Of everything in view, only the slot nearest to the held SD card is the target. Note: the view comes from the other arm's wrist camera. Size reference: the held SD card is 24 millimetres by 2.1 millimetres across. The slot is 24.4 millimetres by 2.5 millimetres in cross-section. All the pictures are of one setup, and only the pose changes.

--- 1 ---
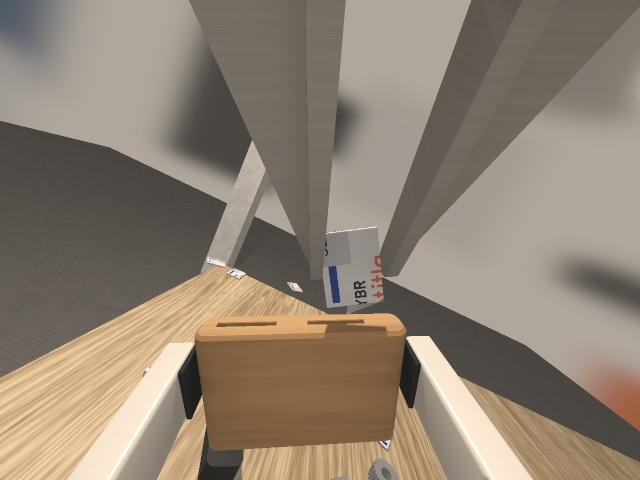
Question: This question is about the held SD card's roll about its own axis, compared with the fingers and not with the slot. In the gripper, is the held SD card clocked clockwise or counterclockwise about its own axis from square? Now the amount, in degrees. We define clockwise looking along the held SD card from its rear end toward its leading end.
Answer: 5° clockwise
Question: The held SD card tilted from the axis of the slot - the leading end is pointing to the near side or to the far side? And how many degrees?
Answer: 2° to the near side
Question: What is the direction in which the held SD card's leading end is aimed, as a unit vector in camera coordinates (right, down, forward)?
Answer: [0.13, 0.97, 0.20]

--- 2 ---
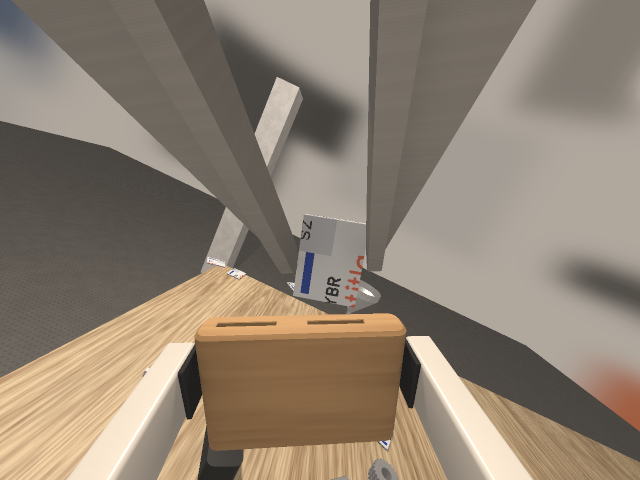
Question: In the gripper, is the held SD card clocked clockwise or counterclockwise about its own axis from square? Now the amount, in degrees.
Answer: 1° counterclockwise
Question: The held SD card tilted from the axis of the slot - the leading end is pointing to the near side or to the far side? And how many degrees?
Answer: 5° to the near side
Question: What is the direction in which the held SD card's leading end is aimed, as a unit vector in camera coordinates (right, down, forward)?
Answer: [-0.15, 0.97, 0.19]

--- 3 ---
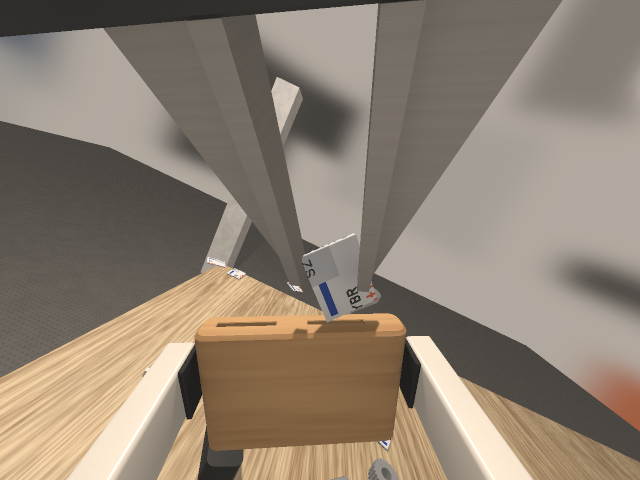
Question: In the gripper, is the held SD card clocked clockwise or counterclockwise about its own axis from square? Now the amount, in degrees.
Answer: 23° counterclockwise
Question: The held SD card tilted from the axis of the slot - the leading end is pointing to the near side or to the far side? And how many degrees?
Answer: 7° to the far side
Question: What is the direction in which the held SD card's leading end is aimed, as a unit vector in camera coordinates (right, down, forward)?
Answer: [0.34, 0.89, 0.31]

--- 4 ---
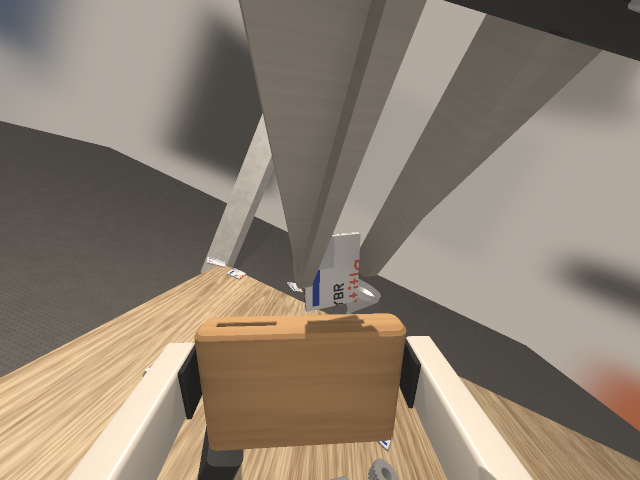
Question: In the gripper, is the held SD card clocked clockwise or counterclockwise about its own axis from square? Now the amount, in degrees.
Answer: 0°
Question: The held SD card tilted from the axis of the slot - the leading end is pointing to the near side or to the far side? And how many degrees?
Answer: 2° to the far side
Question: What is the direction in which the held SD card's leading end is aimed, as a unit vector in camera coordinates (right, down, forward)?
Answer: [0.00, 0.96, 0.29]

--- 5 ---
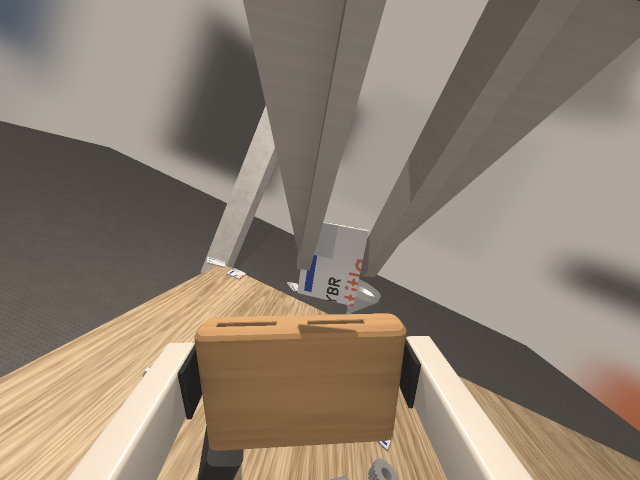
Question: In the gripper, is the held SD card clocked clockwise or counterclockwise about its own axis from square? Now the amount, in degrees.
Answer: 18° clockwise
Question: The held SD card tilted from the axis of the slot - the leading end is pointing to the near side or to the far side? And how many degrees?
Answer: 1° to the near side
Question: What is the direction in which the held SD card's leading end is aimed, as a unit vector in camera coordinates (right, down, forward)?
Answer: [-0.15, 0.96, 0.24]

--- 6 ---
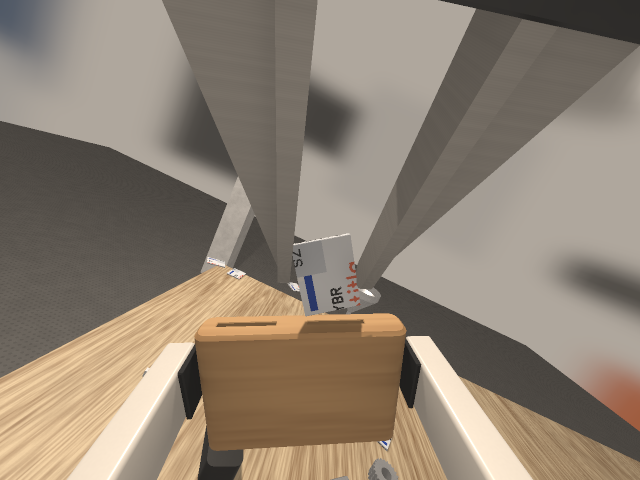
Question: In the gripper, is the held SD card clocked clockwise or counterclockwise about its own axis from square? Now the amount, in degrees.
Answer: 1° counterclockwise
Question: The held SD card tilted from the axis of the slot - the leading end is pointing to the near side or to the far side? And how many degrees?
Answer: 2° to the far side
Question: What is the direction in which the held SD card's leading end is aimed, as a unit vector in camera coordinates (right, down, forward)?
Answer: [0.17, 0.95, 0.27]

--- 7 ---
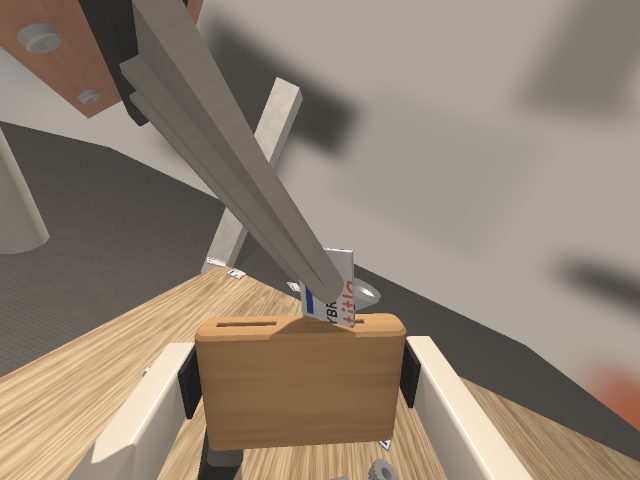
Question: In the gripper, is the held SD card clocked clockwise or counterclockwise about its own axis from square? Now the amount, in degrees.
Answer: 28° counterclockwise
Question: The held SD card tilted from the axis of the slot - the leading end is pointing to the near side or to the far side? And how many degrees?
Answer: 1° to the far side
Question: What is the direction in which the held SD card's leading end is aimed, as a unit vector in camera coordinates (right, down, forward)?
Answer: [0.06, 0.96, 0.26]

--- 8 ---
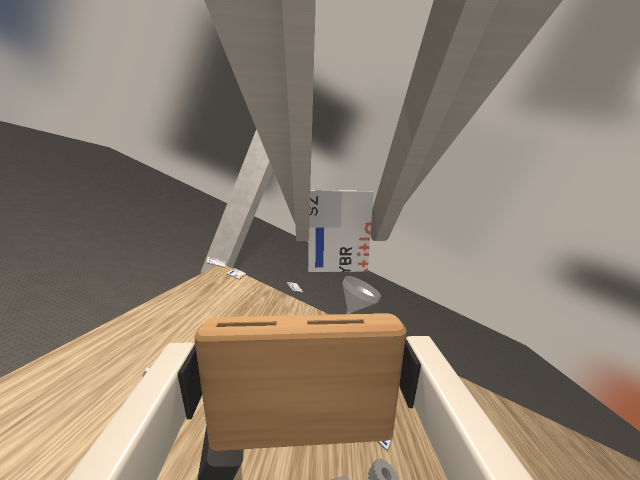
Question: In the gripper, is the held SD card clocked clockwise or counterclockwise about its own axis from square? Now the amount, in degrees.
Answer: 0°
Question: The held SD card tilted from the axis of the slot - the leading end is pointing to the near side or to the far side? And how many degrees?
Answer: 0°
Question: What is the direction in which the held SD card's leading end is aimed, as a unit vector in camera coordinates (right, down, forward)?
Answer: [-0.02, 0.97, 0.26]
